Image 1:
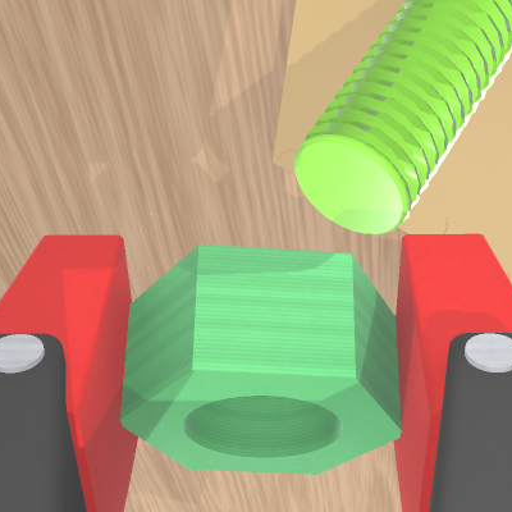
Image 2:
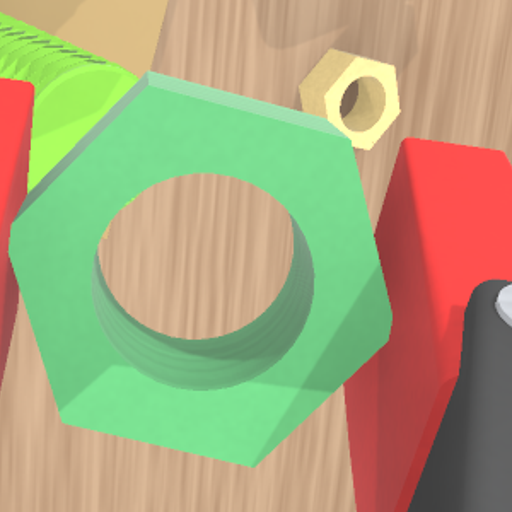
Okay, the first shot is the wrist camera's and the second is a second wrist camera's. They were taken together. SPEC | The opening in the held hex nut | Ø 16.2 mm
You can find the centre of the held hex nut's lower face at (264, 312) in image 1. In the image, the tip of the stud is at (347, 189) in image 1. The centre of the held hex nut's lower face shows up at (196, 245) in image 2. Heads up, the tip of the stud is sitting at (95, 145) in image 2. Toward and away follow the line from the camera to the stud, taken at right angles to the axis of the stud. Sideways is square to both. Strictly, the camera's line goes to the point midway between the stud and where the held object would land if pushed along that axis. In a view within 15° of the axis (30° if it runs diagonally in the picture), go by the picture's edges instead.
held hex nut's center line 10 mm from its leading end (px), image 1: (263, 396)
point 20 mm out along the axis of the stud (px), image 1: (265, 310)
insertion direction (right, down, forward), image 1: [0.49, -0.76, 0.43]
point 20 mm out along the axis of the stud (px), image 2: (200, 205)
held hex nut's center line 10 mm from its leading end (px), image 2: (201, 273)
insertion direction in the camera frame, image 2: [-0.52, -0.35, 0.78]
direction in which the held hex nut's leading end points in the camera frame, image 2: [-0.06, -0.25, 0.97]
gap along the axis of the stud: 22 mm
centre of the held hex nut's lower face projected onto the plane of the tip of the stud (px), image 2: (81, 174)
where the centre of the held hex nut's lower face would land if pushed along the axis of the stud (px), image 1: (357, 176)
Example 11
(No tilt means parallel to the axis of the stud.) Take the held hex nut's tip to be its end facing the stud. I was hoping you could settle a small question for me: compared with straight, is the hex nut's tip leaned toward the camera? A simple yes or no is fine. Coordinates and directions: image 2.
No
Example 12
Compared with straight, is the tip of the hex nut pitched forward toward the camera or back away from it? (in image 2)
The tip is pitched back away from the camera.
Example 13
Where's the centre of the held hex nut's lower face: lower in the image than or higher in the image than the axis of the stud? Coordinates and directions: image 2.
lower
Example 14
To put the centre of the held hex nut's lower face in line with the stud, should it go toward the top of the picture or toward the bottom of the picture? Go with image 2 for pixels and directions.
up
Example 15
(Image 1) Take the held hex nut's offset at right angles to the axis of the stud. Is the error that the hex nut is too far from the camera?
No
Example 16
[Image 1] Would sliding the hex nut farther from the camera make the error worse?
No
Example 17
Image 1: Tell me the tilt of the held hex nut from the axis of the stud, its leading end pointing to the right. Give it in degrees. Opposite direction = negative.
-29
